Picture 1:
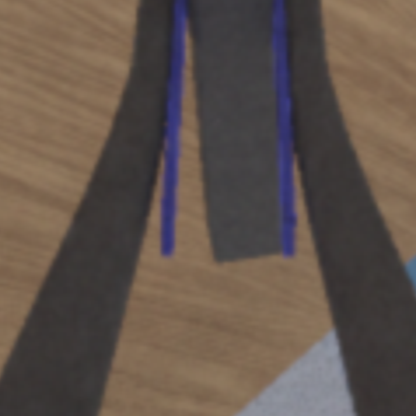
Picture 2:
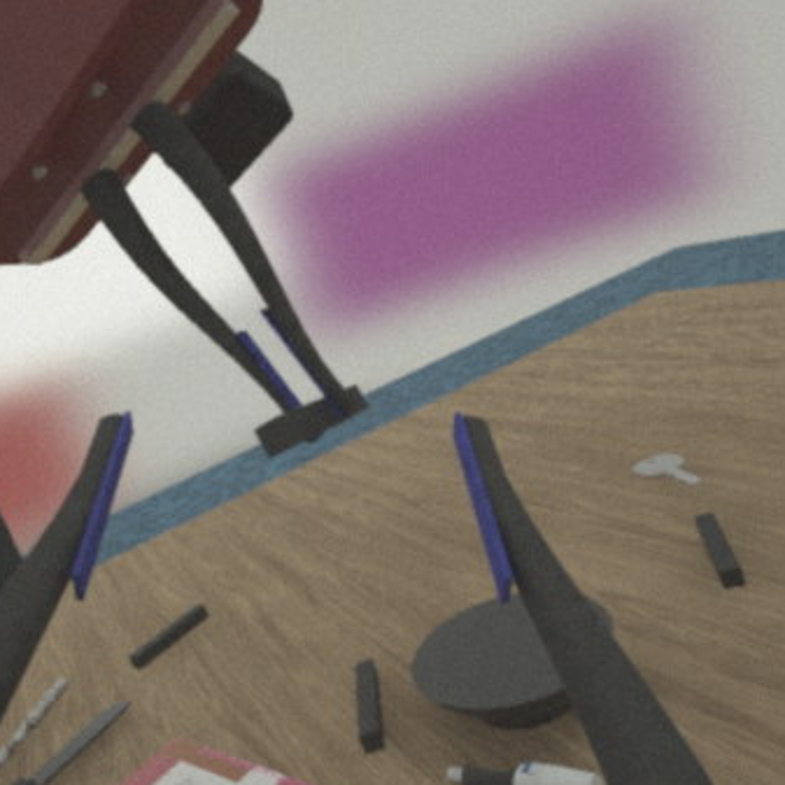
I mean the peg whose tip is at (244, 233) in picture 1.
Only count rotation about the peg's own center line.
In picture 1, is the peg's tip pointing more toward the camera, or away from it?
Away
